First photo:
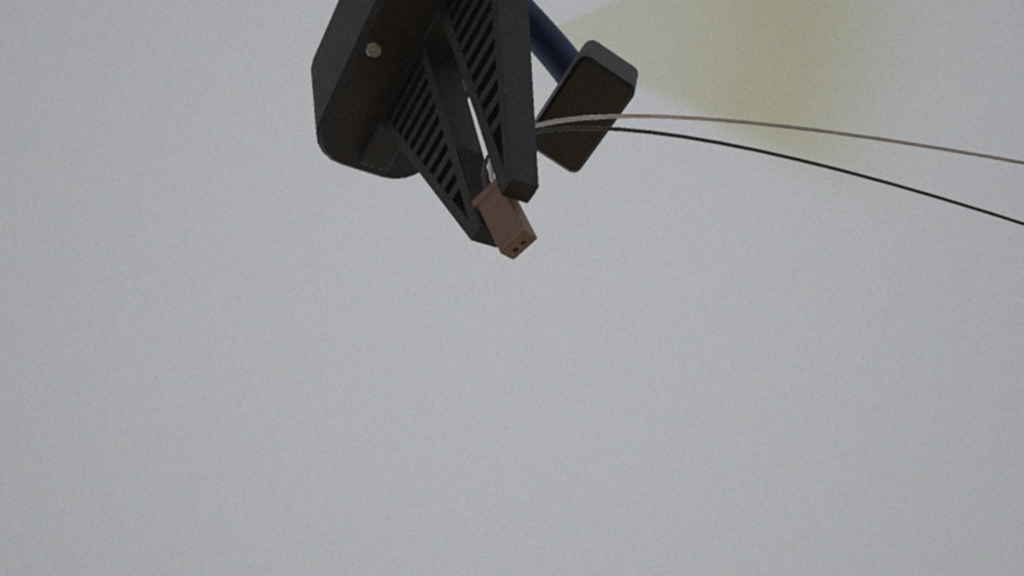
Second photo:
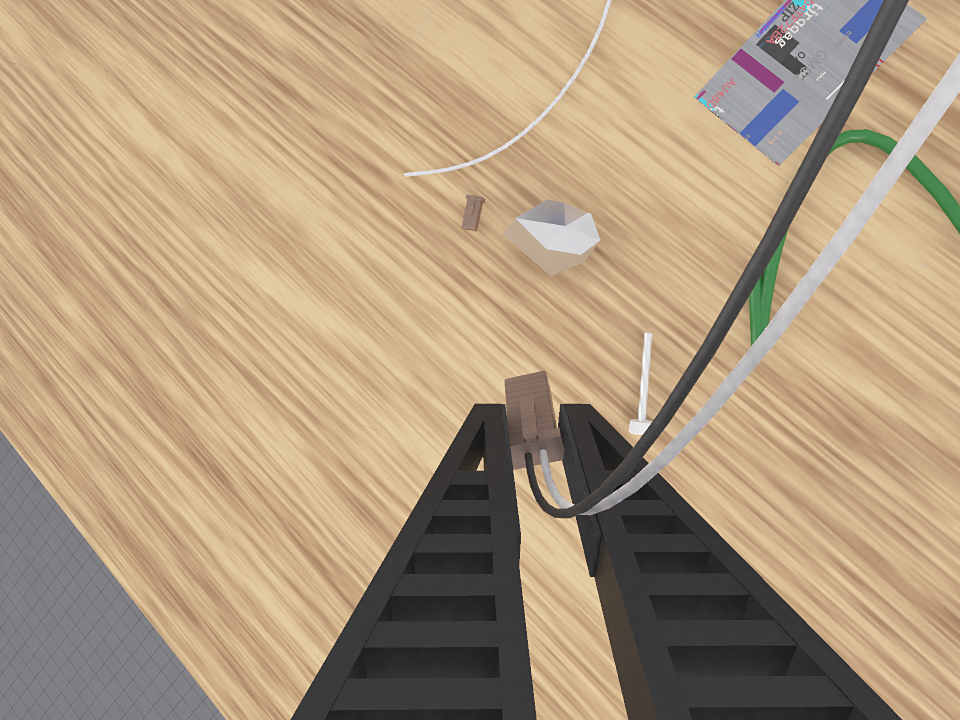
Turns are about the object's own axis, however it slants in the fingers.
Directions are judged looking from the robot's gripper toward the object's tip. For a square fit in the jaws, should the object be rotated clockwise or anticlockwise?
clockwise
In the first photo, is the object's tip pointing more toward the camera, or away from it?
toward
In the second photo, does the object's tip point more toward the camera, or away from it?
away
